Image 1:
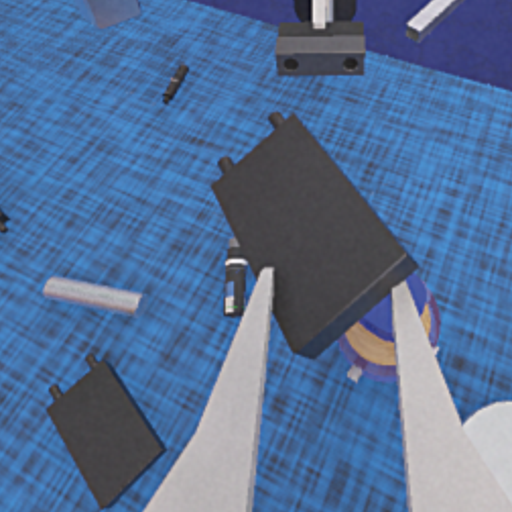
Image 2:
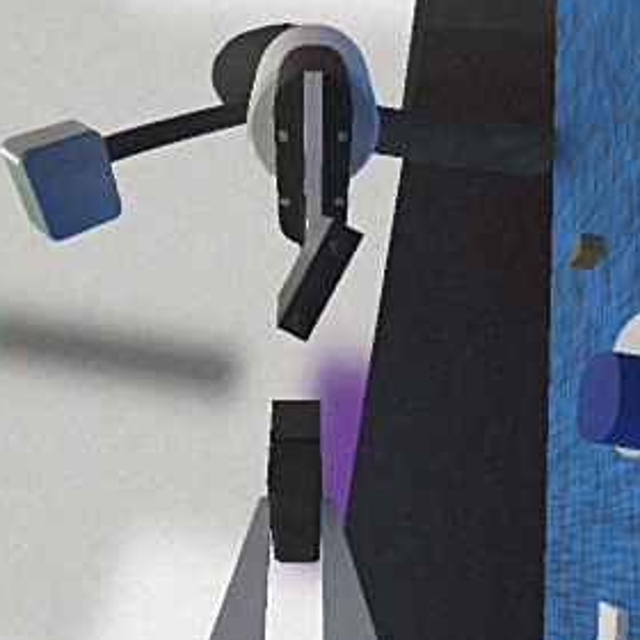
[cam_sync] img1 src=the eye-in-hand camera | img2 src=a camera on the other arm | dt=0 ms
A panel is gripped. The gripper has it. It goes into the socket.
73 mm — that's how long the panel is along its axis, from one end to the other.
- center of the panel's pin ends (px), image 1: (249, 138)
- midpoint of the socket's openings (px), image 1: (320, 64)
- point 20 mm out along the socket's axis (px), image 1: (319, 97)
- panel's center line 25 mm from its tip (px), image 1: (278, 184)
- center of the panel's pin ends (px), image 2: (322, 286)
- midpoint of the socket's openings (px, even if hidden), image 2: (297, 443)
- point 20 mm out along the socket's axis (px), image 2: (299, 384)
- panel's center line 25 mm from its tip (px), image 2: (316, 275)
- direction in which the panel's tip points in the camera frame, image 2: [0.03, 0.22, -0.97]
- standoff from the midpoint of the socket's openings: 34 mm
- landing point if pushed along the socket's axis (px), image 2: (324, 378)
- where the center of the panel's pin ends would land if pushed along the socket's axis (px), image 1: (260, 78)

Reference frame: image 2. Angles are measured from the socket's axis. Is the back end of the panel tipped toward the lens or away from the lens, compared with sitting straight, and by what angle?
Away from the lens, 29°

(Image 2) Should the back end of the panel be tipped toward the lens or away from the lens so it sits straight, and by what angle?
Toward the lens, 29°

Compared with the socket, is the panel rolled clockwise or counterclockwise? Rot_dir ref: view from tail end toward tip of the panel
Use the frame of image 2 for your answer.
counterclockwise

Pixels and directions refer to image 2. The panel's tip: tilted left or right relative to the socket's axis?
right

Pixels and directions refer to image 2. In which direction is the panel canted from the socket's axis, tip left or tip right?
right

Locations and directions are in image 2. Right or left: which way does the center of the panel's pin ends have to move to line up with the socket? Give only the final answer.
left

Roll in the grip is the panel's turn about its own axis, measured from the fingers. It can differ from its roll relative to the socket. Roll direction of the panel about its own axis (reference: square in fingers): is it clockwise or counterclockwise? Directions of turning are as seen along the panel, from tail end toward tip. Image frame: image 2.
counterclockwise

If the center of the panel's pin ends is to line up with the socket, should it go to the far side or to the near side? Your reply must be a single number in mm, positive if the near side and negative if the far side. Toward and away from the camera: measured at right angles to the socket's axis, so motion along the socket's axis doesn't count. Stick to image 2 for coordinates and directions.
-24

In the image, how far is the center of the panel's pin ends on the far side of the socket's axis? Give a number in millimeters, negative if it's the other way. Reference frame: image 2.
-24

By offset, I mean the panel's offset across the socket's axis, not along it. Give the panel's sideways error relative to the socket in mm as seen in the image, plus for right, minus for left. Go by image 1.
-23 mm

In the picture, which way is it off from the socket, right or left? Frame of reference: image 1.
left

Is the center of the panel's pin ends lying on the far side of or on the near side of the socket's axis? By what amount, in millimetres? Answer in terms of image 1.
11 mm to the far side
